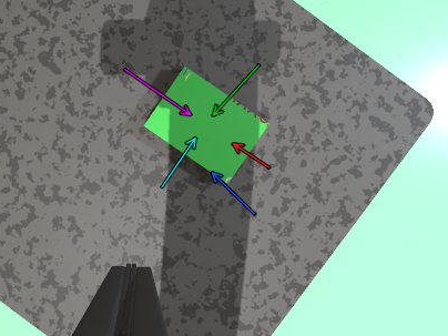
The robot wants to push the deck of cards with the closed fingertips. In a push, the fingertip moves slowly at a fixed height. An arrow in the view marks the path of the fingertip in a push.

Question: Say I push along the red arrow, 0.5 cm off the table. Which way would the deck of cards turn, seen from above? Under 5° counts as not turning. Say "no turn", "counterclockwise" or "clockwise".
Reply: no turn
